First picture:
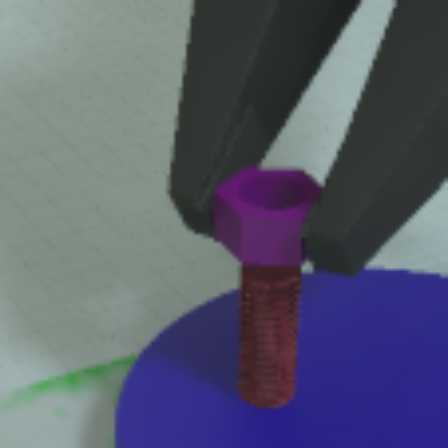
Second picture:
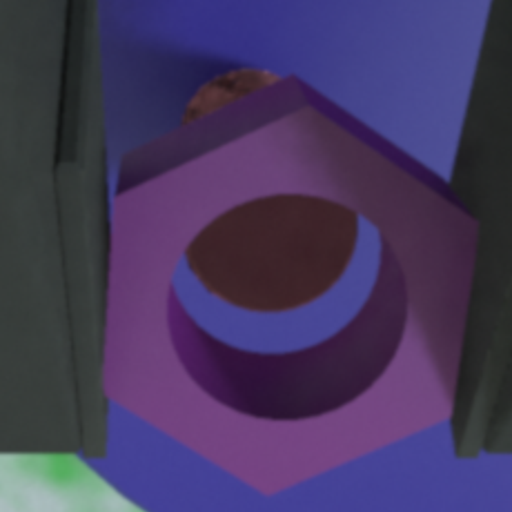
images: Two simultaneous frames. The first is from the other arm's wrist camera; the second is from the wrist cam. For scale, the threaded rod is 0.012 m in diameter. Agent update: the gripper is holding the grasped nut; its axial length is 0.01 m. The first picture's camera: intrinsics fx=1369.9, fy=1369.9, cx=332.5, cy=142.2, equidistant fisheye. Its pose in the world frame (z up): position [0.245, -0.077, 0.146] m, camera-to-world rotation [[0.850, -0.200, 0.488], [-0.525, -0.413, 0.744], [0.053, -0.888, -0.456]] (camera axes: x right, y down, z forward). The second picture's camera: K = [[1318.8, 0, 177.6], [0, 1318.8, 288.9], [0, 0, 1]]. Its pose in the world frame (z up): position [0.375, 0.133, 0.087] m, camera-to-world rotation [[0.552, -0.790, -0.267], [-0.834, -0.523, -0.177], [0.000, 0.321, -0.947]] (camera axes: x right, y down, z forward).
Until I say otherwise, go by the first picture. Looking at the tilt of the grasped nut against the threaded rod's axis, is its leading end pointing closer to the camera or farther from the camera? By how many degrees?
0.0°
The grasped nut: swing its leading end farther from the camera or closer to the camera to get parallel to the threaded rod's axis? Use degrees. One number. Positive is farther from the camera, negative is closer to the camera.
0.0
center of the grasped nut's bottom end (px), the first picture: (271, 239)
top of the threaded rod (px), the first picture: (271, 267)
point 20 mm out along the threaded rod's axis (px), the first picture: (274, 175)
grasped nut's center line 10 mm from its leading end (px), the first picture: (273, 193)
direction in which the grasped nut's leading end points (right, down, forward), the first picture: [-0.05, 0.89, 0.46]
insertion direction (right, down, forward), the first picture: [-0.05, 0.89, 0.46]
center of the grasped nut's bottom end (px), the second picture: (274, 254)
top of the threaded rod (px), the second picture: (271, 231)
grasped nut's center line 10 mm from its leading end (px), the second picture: (286, 309)
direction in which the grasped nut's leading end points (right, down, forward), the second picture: [0.00, -0.32, 0.95]
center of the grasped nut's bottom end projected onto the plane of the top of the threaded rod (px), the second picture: (267, 226)
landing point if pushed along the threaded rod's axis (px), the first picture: (270, 266)
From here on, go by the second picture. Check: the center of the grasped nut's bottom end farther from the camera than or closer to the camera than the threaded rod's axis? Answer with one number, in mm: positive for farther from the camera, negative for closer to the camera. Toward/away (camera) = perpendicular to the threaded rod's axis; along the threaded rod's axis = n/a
-0.4
